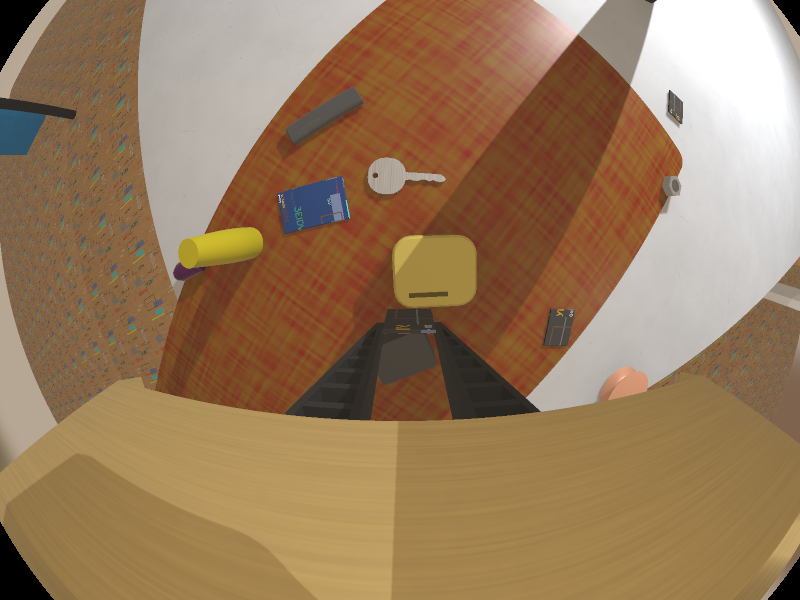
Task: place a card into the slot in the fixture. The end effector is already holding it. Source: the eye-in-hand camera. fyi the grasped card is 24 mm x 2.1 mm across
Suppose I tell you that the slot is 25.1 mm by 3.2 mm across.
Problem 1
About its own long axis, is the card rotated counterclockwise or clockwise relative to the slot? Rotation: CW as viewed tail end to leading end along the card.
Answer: Clockwise
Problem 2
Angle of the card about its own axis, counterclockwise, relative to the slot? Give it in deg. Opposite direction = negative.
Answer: -3
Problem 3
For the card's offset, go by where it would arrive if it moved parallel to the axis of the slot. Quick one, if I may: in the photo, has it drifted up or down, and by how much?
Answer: Down, 3 mm
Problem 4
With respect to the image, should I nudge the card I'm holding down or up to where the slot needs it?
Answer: up
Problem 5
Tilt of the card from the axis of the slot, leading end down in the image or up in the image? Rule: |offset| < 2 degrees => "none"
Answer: none
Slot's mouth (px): (428, 294)
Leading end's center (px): (409, 310)
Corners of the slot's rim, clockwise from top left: (409, 293), (447, 291), (447, 296), (409, 298)
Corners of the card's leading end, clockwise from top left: (387, 308), (431, 309), (430, 312), (387, 312)
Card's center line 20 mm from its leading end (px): (409, 322)
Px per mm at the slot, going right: 1.5
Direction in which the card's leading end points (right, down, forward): [0.00, -0.24, 0.97]
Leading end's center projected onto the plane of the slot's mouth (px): (408, 298)
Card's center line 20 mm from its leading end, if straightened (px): (409, 322)
